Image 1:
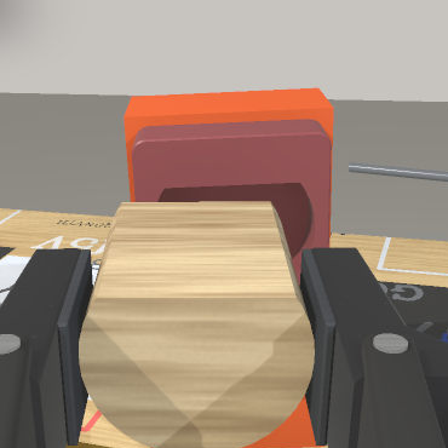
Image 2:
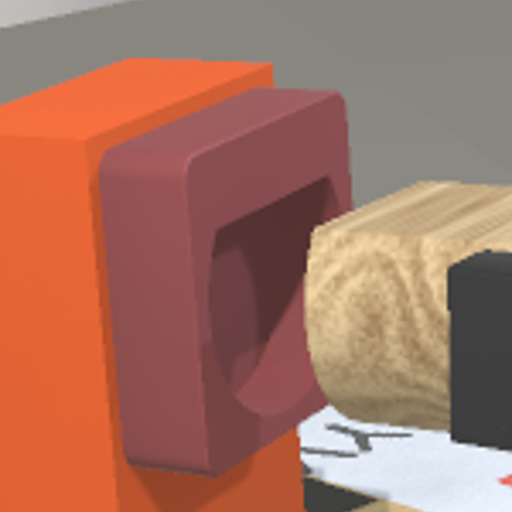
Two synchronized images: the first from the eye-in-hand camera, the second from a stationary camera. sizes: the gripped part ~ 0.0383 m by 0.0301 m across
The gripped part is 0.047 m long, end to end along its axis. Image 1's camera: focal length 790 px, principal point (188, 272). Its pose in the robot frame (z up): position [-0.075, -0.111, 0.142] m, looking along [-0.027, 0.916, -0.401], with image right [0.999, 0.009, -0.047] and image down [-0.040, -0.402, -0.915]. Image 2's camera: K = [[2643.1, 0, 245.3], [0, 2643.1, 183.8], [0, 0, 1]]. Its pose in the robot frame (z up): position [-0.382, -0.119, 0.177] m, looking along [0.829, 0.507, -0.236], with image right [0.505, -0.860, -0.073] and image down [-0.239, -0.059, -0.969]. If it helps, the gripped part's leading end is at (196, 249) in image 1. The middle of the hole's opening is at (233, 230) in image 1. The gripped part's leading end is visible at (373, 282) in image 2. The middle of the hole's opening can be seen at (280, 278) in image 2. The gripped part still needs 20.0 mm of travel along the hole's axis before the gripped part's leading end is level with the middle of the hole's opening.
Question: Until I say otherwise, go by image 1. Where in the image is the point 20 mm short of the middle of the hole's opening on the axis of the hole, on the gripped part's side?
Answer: (237, 263)
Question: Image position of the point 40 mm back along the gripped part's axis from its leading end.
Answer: (196, 338)
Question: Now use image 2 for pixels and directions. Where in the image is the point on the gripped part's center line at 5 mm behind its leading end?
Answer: (406, 284)
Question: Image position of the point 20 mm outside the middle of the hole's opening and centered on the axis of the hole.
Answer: (404, 289)
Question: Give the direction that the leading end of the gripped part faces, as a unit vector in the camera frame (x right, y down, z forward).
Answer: [-0.86, -0.06, 0.51]
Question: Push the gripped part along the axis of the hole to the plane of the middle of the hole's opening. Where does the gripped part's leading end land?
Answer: (247, 271)
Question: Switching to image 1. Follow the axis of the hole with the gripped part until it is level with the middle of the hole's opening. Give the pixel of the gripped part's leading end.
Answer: (196, 218)
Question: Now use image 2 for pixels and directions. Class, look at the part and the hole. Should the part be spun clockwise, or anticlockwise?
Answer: anticlockwise
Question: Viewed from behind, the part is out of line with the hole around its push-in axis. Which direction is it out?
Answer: Clockwise
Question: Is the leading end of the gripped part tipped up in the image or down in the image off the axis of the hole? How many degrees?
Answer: 0°
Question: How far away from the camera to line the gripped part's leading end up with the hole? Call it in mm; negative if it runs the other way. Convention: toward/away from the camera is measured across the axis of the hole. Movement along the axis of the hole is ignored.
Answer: 9.4
